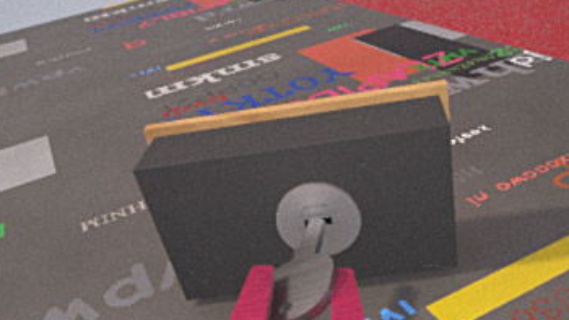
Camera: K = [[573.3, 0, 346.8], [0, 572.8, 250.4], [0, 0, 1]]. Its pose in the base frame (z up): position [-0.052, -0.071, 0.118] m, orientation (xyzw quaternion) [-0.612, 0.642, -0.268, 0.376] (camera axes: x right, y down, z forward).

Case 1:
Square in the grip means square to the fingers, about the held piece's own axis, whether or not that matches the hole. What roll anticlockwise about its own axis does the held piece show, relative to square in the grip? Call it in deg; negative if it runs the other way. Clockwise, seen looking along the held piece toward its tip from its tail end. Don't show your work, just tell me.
31
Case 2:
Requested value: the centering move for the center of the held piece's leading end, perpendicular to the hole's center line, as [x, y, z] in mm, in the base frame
[0.0, -0.5, -2.1]
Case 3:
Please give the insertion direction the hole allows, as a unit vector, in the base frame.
[1.00, 0.03, 0.00]
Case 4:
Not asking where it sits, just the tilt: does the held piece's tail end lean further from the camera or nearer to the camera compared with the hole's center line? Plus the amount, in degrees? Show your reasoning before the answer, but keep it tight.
Tip at [315, 220]
30 mm back along its center line: [296, 285]
If it were straight, that would be at [310, 278]
The difference has a component of 8.7 px further from the camera
At about 2.82 px/mm, that's 8.7 / 2.82 = 3.1 mm
Its tail end leans asin(3.1 / 30) = 6° that way, so its tip points nearer to the camera
So: 6° further
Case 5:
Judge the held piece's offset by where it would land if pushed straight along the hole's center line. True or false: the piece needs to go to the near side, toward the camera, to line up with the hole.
False
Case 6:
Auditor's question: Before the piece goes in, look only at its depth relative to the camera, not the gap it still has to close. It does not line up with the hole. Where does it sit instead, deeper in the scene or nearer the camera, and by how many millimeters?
Nearer the camera, 1.9 mm
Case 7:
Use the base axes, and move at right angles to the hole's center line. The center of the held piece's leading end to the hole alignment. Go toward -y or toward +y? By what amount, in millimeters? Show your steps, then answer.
Move to the right ≈ 1.1 mm, along [0.03, -0.97, -0.25]
Move further from the camera ≈ 1.9 mm, along [-0.01, 0.25, -0.97]
y: 1.1 × -0.97 + 1.9 × 0.25 = -0.6 mm
So: 0.6 mm -y
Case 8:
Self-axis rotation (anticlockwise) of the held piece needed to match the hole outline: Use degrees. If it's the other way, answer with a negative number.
-19
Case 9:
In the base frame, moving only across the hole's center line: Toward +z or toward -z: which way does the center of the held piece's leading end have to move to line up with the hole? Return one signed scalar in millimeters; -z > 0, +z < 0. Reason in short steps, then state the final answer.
Move to the right ≈ 1.1 mm, along [0.03, -0.97, -0.25]
Move further from the camera ≈ 1.9 mm, along [-0.01, 0.25, -0.97]
z: 1.1 × -0.25 + 1.9 × -0.97 = -2.1 mm
So: 2.1
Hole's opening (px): [318, 222]
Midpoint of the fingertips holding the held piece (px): [302, 274]
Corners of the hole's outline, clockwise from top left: [304, 220], [331, 216], [332, 223], [305, 227]
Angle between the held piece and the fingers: 9°
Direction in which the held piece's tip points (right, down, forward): [0.13, -0.65, 0.75]
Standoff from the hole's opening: 2.1 mm
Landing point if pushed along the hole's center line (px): [315, 216]
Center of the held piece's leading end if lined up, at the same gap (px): [318, 225]
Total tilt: 9°
